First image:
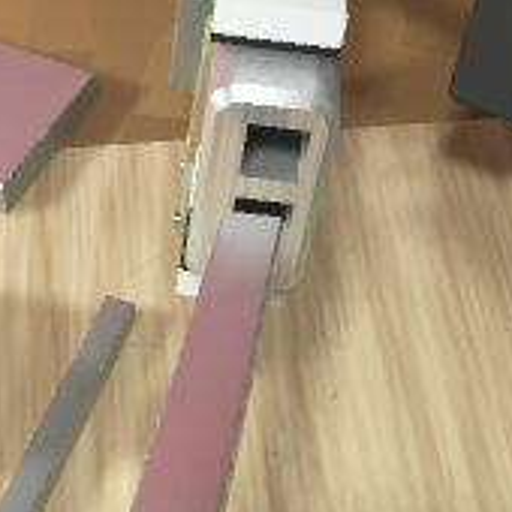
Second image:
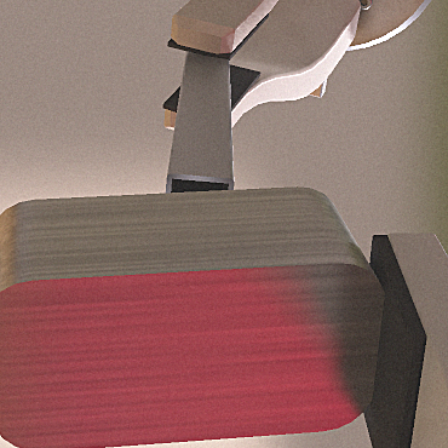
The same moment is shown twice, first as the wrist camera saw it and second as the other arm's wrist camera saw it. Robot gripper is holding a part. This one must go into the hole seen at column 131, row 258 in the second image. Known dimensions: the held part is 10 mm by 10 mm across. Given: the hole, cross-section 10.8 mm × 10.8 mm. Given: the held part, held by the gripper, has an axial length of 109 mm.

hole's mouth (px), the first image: [259, 223]
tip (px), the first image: [250, 241]
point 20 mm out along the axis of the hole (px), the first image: [254, 297]
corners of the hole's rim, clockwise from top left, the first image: [235, 196], [294, 204], [283, 250], [226, 242]
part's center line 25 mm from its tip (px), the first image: [227, 326]
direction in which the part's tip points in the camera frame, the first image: [0.22, -0.63, 0.74]
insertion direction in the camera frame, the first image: [0.14, -0.76, 0.64]
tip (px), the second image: [198, 207]
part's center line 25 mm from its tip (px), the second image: [200, 156]
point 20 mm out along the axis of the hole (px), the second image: [120, 193]
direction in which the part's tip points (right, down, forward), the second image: [-0.04, 0.39, -0.92]
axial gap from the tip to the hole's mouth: 19.0 mm
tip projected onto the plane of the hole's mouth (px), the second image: [217, 270]
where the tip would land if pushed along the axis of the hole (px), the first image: [256, 171]
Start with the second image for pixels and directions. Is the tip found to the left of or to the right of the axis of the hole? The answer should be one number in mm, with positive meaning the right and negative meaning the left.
10.6
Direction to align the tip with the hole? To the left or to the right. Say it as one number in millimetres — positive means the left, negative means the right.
10.6
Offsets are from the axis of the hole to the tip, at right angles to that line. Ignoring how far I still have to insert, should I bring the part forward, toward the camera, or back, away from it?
I should bring it forward.
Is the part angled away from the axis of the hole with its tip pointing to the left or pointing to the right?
left
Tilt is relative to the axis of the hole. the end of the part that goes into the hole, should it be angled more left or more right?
right
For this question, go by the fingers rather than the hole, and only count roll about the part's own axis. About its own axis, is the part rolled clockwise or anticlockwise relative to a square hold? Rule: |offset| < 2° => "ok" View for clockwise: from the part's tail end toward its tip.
ok
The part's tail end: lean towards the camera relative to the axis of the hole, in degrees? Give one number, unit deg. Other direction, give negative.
-7
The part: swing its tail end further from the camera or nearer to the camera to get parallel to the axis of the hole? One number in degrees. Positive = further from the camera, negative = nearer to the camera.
-7
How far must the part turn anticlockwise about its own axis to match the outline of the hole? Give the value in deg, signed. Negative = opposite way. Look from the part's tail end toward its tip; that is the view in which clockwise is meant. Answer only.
-4
